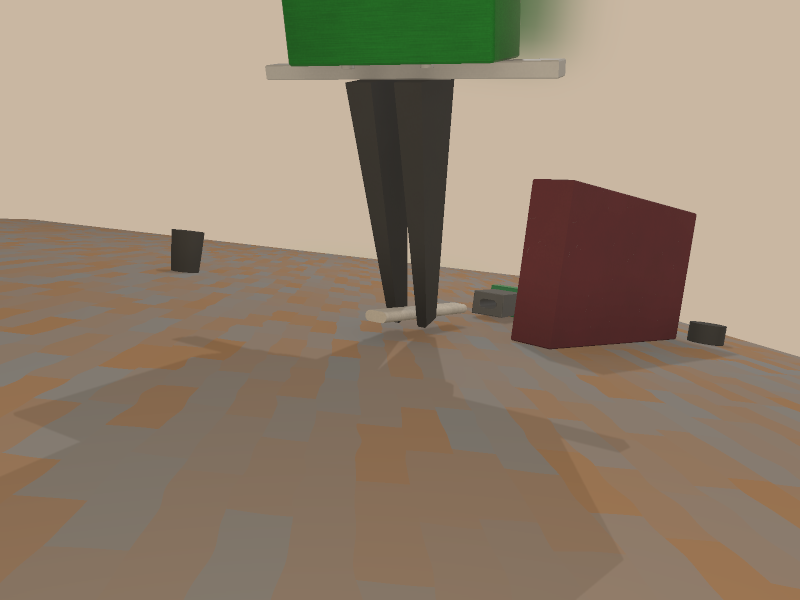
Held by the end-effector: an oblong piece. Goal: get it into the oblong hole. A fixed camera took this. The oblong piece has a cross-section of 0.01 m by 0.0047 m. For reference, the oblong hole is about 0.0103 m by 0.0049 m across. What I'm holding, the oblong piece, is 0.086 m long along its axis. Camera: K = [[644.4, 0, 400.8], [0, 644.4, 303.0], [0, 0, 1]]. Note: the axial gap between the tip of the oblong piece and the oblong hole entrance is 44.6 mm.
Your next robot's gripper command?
It's lined up and straight, so guide it straight in.
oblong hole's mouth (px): x=487, y=303
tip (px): x=458, y=307
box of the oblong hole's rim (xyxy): [479, 299, 496, 308]
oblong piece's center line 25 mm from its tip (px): x=438, y=309
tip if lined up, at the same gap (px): x=458, y=307
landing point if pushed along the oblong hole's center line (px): x=487, y=304
